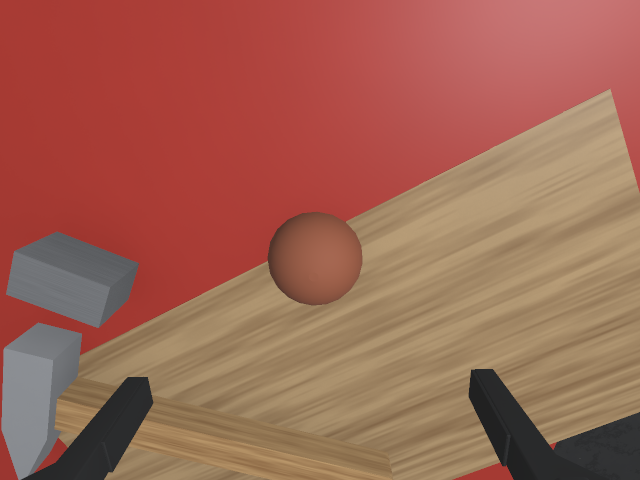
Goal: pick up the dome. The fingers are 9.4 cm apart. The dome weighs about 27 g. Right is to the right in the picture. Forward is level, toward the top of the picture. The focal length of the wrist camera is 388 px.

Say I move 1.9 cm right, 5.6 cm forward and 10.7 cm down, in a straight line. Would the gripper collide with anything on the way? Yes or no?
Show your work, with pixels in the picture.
Path of the gripper's tip: (308, 386) to (353, 152)
Height above the table: 11.8 cm to 1.1 cm
Nothing is in the way.
Answer: No
